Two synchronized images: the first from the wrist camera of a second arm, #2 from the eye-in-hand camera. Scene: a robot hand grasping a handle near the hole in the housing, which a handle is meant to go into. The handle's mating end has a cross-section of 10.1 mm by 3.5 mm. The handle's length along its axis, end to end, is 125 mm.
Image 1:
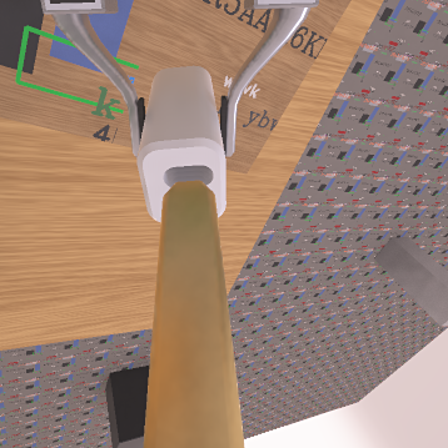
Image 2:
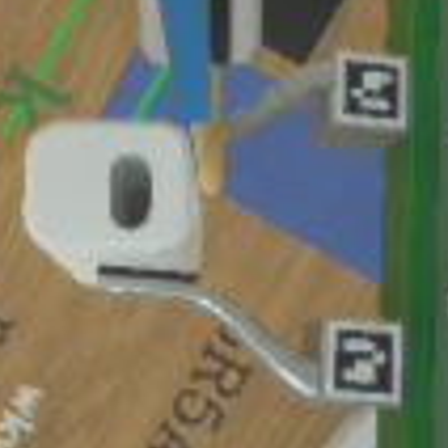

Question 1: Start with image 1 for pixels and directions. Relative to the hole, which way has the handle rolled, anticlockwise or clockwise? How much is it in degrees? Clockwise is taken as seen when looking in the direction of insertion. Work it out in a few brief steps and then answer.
Across its leading end, its midline runs from (173, 186) to (203, 184)
Matched to the hole, that would run from (173, 186) to (203, 184)
So it's rolled about 0°
Final answer: 0 degrees
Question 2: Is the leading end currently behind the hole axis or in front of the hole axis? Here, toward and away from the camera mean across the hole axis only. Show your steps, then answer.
Image 1: leading end at (188, 185), hole at (188, 177)
Image 2: leading end at (210, 169), hole at (130, 191)
Let g be the gap along the axis, d the offset away from image 1's camera, and s the offset to the right in image 1
s ≈ 0.0 mm
In image 1 it looks 1.6 mm out along the axis: 0.6 g + 0.8 d = 1.6
In image 2 it looks 13.5 mm across the axis (right is positive): -0.88 d - 0.48 s = 13.5
Solving: g = 23.1 mm, d = -15.3 mm
Final answer: In front
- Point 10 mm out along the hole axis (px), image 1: (188, 199)
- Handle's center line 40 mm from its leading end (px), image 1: (193, 420)
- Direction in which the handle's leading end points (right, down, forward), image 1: [0.00, -0.63, 0.78]
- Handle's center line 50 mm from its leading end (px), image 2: (203, 78)
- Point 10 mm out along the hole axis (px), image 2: (125, 180)
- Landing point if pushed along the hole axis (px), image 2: (213, 196)
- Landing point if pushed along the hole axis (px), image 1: (187, 129)
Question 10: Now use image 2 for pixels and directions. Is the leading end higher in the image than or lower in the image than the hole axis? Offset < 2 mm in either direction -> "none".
none
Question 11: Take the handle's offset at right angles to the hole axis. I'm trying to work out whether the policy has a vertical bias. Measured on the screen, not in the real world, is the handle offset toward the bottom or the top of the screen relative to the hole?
Bottom
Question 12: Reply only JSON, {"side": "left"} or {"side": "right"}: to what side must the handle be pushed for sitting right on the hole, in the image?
{"side": "left"}
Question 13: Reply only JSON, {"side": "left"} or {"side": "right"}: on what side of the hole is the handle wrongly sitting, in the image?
{"side": "right"}
